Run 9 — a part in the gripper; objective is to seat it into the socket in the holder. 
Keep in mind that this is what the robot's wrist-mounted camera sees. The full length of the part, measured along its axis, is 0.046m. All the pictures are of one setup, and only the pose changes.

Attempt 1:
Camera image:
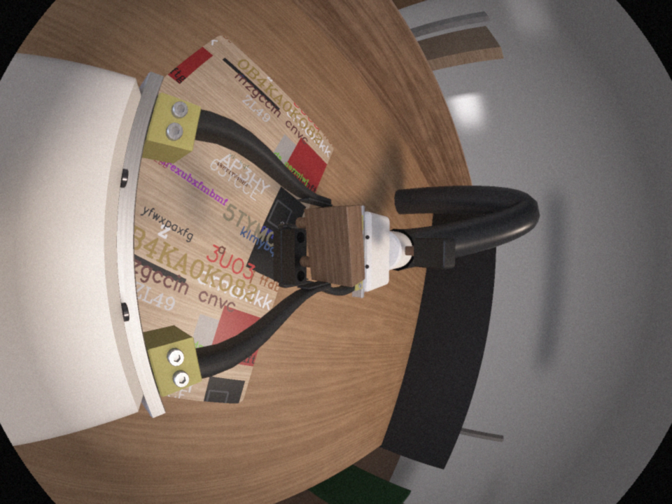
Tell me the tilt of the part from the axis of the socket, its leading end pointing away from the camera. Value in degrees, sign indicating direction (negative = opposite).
-0.9
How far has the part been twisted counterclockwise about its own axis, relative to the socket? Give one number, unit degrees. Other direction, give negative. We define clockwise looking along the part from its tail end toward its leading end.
11.4
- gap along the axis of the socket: 1 mm

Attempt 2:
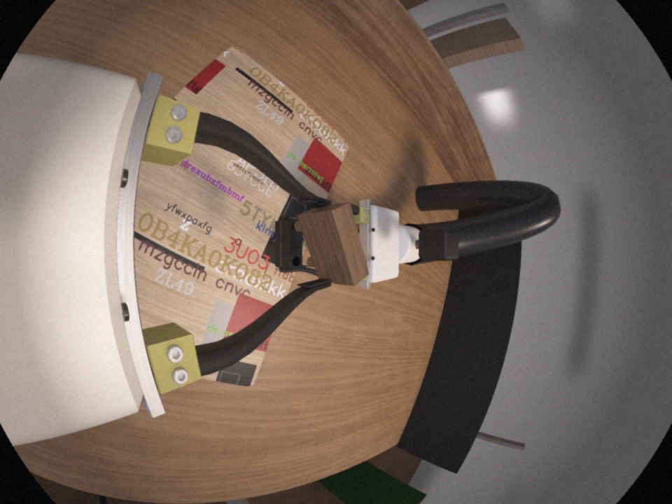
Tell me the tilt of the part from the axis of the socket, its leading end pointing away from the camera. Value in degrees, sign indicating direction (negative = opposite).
-0.3
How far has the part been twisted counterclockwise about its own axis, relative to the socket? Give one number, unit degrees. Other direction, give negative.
23.7
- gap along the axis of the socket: 18 mm

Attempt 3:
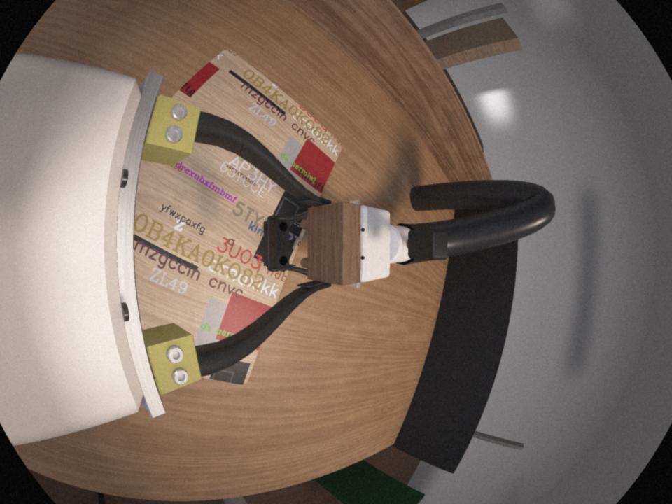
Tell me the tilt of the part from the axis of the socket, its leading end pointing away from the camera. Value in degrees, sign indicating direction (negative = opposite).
0.0
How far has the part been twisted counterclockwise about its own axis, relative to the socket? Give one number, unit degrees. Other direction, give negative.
0.0
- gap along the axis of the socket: 28 mm

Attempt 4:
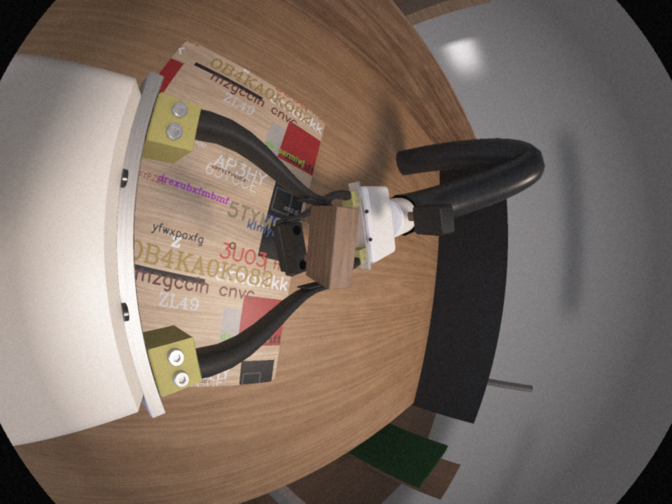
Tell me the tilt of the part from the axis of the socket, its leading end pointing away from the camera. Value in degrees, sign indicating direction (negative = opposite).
16.7
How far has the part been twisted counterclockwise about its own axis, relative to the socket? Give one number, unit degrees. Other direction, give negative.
-12.3
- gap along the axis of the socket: 14 mm

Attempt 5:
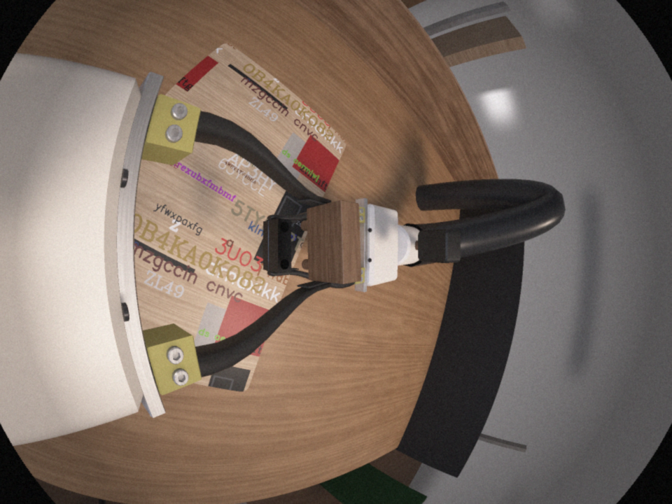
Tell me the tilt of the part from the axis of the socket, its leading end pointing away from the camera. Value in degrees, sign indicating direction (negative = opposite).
1.1
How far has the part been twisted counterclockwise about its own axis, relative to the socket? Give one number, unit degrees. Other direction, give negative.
0.0
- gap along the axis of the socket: 13 mm

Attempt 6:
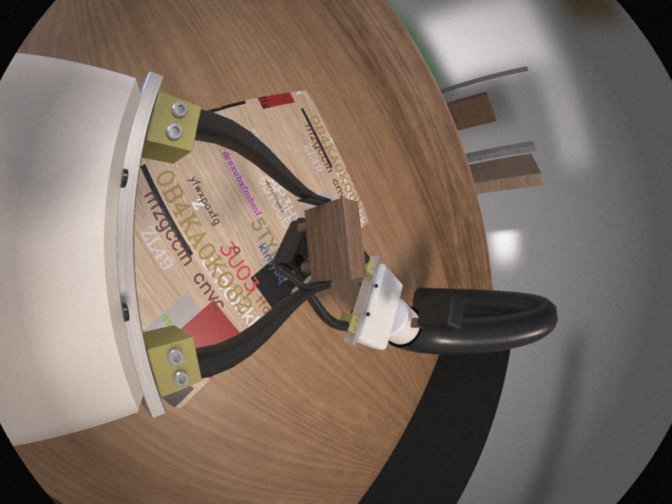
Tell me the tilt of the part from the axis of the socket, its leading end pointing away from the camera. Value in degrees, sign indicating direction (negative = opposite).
-3.8
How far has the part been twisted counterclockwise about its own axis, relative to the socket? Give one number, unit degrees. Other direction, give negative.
31.1
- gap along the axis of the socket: 2 mm

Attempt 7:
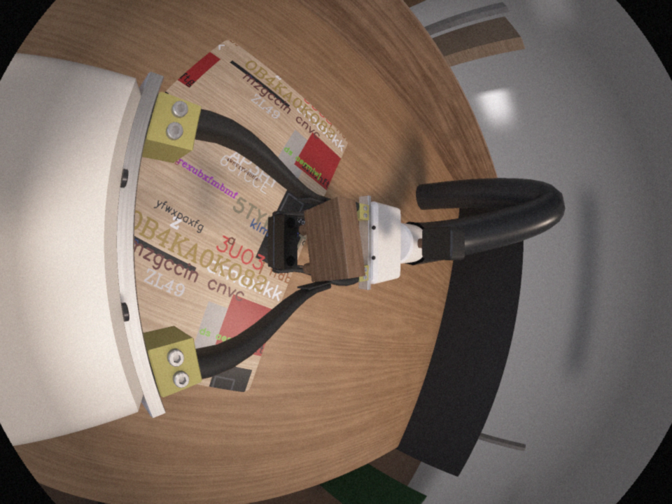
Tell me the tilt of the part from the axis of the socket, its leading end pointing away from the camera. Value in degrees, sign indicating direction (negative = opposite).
0.1
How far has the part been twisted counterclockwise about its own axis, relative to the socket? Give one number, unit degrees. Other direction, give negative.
0.0
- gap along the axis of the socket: 8 mm

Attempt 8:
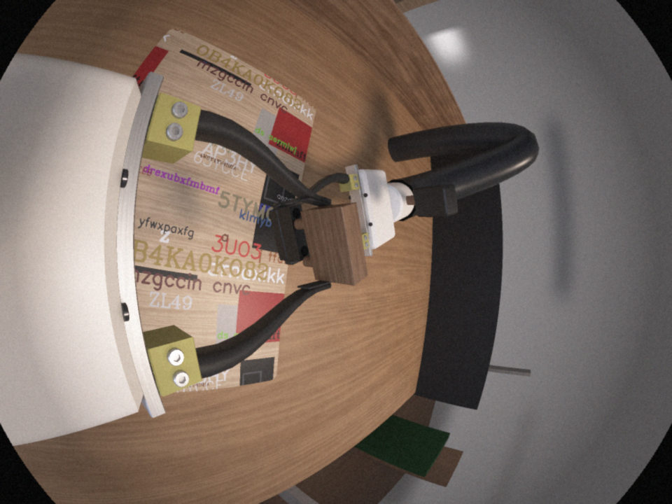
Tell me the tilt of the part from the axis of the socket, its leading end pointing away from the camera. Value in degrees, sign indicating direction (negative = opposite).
-0.5
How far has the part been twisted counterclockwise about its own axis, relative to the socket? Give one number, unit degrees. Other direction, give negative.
2.3
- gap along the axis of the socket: 1 mm
